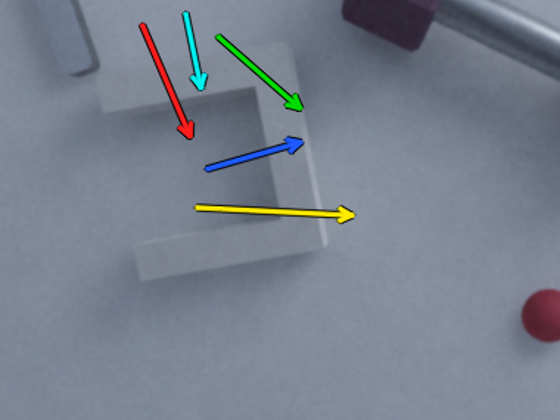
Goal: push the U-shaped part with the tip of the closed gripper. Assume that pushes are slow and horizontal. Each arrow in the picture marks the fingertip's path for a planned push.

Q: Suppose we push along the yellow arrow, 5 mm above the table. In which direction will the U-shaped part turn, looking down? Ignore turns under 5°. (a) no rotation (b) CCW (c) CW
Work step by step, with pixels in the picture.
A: The push goes from [197, 207] to [351, 215].
In the picture, it goes mostly right.
The center of mass is at [236, 160].
The push's line passes below the center of mass.
Pushing right, below the center of mass, turns it counterclockwise.
Answer: b
